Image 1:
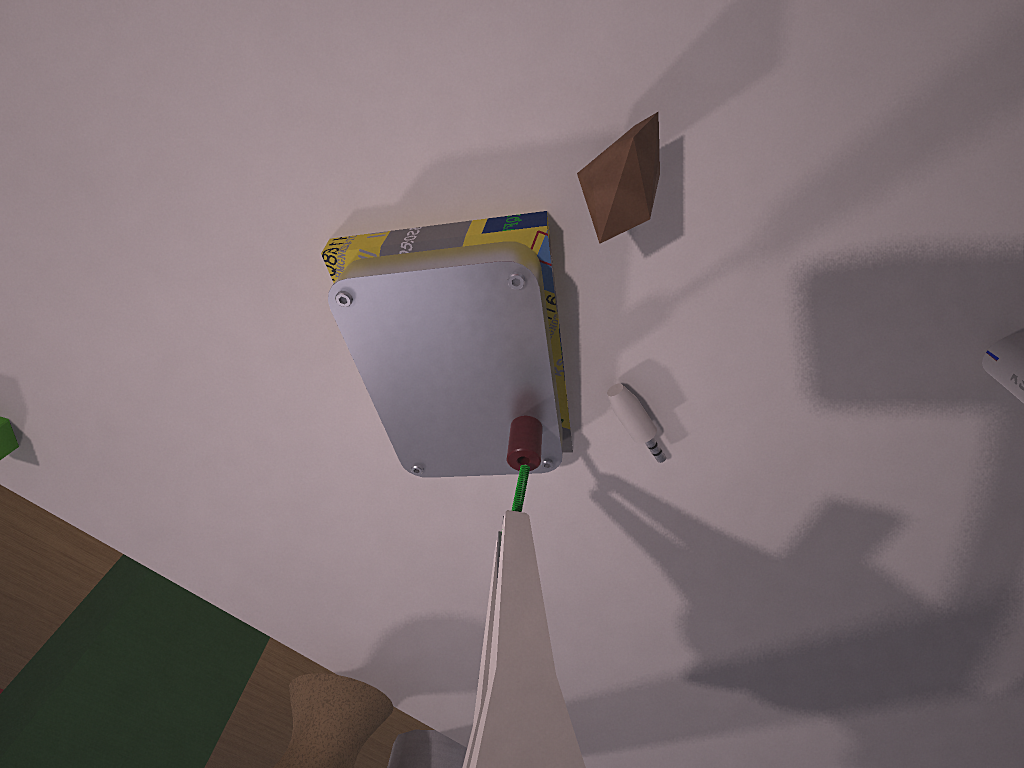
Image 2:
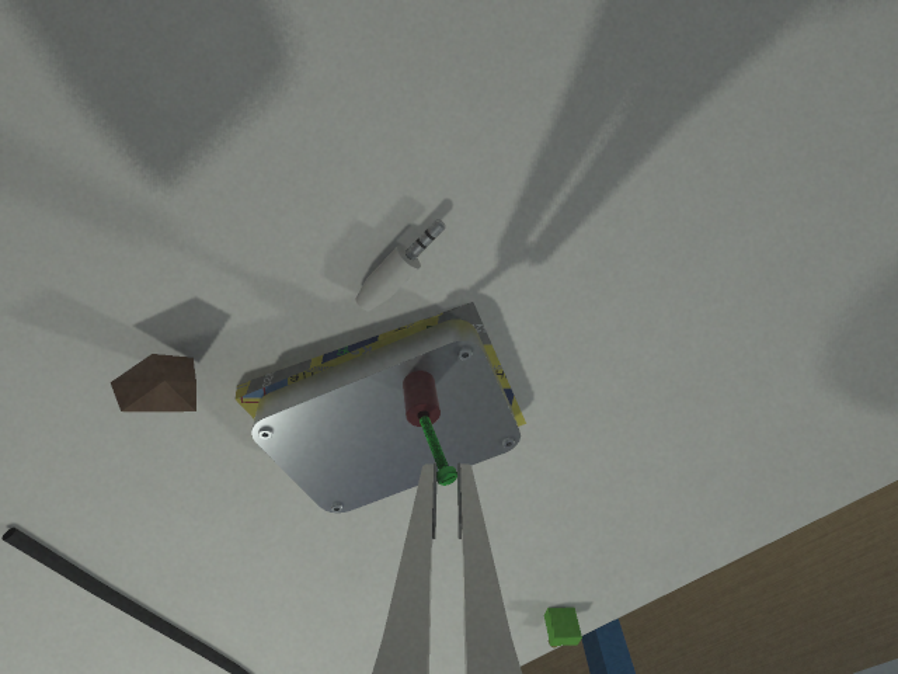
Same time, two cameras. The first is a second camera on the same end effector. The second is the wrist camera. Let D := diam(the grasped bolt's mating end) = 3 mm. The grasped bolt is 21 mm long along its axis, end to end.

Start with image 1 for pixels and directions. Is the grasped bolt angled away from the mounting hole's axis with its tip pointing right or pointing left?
Right
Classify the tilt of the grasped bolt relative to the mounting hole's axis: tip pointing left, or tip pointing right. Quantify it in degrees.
Right, 6°
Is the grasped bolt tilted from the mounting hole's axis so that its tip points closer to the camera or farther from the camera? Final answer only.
Closer
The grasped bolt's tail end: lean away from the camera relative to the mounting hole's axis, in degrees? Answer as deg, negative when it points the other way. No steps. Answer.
10
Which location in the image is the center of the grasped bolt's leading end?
(525, 467)
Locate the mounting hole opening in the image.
(523, 461)
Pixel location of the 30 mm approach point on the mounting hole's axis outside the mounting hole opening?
(515, 552)
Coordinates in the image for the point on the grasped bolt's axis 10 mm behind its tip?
(519, 497)
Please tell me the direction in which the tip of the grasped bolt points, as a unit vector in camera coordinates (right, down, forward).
[0.19, -0.75, 0.63]
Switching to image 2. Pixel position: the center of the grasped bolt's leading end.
(424, 419)
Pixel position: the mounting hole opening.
(423, 415)
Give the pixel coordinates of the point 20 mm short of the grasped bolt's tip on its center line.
(446, 475)
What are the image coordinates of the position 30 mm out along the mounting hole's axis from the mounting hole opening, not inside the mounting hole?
(436, 503)
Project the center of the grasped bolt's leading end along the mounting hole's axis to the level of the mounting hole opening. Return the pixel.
(423, 414)
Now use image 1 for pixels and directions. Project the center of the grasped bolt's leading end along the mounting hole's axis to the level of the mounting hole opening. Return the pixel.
(525, 461)
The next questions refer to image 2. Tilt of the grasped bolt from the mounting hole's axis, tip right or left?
Left
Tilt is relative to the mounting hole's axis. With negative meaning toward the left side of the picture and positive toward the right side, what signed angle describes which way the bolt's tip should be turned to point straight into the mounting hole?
+11°
